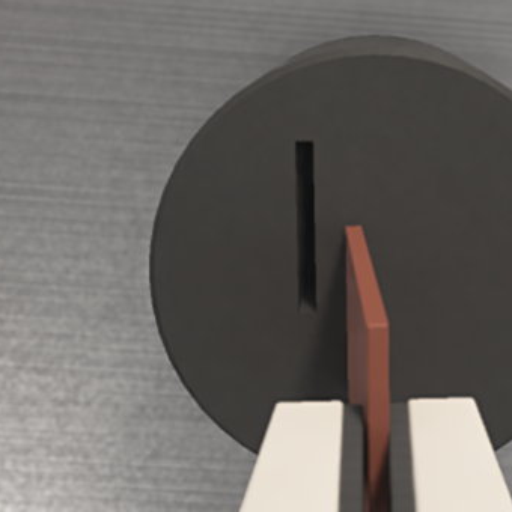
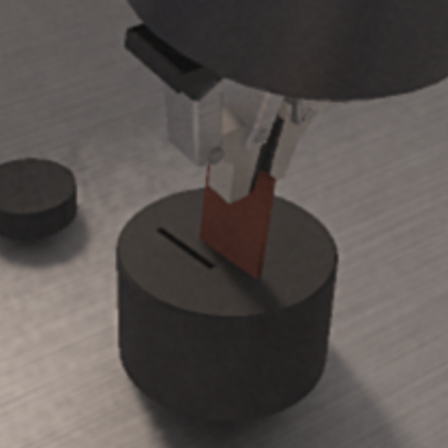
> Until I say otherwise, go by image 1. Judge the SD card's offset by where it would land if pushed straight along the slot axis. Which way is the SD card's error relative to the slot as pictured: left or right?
Right
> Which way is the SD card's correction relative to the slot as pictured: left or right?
Left
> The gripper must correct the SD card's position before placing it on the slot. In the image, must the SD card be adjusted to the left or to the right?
To the left
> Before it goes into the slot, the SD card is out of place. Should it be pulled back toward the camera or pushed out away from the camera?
Pulled back
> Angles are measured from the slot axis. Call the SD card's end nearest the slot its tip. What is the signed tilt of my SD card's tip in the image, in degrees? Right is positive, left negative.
-5°
